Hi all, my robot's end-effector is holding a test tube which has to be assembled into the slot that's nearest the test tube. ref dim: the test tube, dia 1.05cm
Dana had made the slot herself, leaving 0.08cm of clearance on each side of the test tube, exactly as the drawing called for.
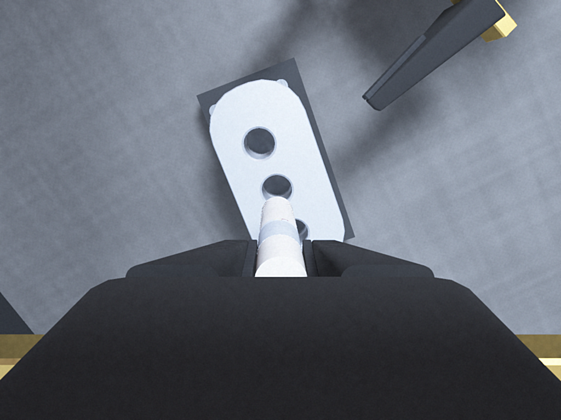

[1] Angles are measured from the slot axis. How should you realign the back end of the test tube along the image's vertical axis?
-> Tilt it down

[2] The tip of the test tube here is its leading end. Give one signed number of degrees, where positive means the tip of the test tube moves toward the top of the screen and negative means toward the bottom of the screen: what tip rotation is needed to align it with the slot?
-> 2

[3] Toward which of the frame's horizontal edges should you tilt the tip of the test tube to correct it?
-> Toward the top edge
